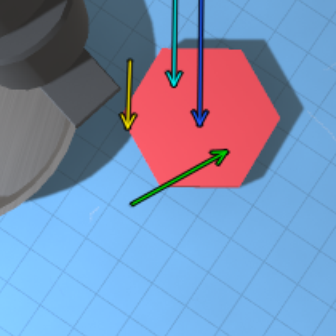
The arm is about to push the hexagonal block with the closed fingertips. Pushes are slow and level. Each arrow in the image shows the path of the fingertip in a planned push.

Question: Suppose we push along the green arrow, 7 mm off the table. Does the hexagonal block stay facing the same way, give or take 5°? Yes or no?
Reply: No
